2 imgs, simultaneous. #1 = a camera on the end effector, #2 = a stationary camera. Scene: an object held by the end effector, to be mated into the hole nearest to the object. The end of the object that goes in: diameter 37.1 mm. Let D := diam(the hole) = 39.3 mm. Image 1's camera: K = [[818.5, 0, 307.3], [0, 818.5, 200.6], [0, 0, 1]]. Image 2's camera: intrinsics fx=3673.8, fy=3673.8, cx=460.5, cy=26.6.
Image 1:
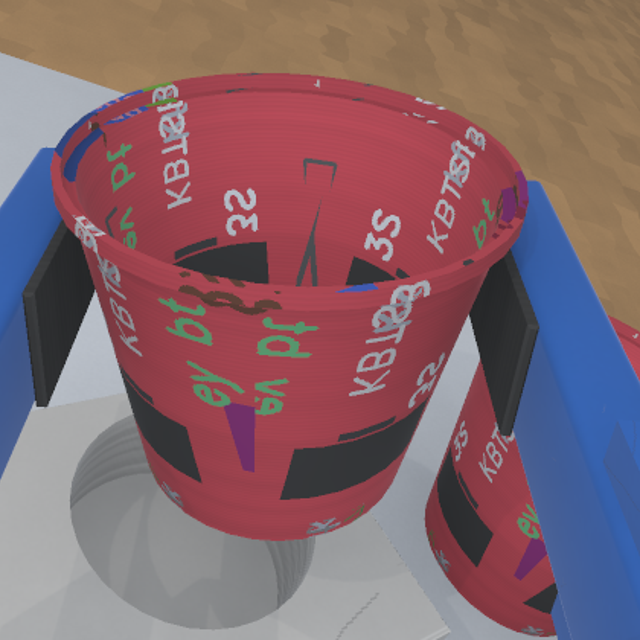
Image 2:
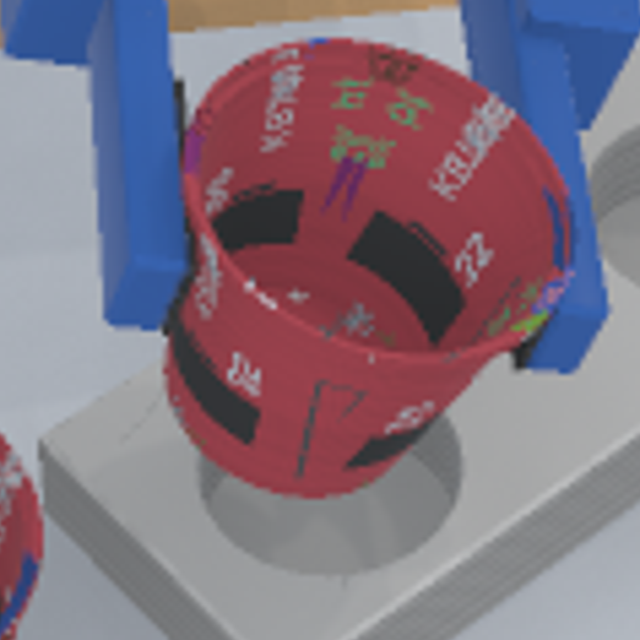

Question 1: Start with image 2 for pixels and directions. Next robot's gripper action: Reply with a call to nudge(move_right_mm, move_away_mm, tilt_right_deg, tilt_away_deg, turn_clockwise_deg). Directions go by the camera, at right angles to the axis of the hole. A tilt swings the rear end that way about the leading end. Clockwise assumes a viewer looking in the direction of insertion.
nudge(5.8, 0.7, -17, 0, 0)
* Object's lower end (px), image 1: (274, 432)
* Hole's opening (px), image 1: (198, 505)
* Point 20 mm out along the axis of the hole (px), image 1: (238, 419)
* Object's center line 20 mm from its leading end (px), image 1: (281, 323)
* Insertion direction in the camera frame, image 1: [-0.35, 0.80, 0.49]
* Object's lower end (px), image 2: (289, 390)
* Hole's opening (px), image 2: (330, 465)
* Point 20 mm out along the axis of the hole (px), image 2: (329, 382)
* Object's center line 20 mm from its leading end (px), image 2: (329, 306)
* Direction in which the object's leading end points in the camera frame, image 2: [-0.31, 0.65, 0.69]
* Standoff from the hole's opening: 19.2 mm
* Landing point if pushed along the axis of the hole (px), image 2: (290, 469)
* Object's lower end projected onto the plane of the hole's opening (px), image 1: (233, 513)
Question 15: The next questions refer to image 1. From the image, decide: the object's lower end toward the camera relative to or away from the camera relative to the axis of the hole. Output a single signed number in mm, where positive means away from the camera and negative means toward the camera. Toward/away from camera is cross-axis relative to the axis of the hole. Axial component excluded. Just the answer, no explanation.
1.8
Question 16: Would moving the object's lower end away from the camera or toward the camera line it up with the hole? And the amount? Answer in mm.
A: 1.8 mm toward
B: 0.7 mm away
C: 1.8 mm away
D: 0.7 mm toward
A
